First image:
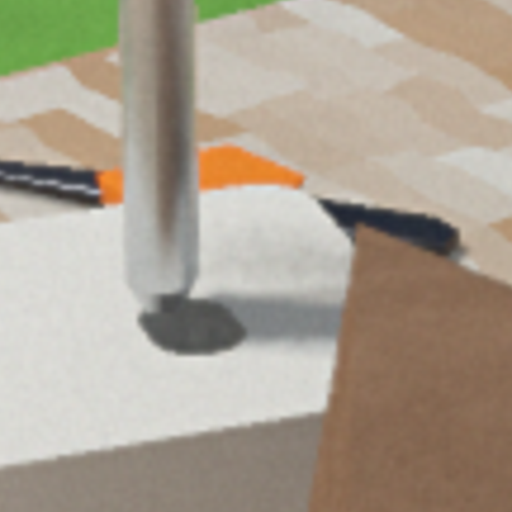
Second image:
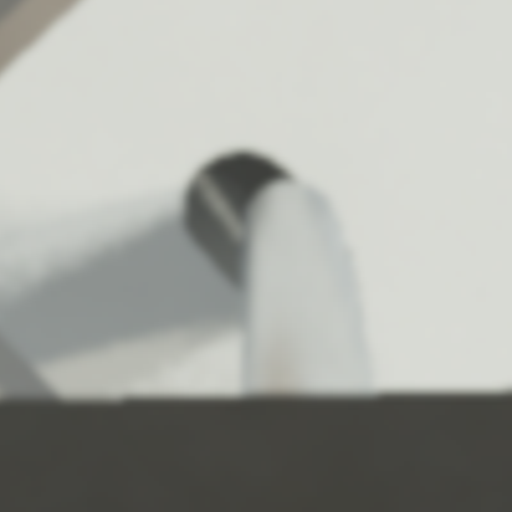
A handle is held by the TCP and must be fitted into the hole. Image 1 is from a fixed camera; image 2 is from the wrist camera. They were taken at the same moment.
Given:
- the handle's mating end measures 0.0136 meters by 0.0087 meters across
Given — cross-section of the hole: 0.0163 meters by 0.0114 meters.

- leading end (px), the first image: (162, 298)
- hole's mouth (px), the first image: (191, 326)
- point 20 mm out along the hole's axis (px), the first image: (187, 170)
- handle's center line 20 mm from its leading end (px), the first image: (159, 143)
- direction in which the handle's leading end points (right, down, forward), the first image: [0.00, 0.95, 0.31]
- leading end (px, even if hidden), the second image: (300, 238)
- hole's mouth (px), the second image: (259, 226)
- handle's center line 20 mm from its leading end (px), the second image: (305, 309)
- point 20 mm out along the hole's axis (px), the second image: (263, 300)
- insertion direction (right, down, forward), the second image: [0.00, -0.42, 0.91]
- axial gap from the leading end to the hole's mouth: 2.9 mm
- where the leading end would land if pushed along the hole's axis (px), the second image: (298, 228)
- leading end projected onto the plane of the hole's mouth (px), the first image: (163, 321)
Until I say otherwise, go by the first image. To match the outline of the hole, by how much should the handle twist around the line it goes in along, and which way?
Anticlockwise, 20°.
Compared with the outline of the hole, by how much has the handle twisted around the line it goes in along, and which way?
Clockwise, 20°.
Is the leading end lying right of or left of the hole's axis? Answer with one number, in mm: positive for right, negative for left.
-3.3
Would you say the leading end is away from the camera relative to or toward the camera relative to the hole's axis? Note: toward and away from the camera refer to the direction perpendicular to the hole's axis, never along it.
away
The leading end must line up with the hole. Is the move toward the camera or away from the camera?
toward
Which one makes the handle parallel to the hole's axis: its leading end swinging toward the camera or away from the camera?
toward
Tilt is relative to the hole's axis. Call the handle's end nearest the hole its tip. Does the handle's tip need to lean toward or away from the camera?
It needs to lean toward the camera.
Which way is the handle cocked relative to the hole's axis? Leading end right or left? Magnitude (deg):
0°
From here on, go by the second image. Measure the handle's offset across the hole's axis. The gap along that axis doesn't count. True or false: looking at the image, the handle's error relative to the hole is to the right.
True
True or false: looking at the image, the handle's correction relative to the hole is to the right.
False
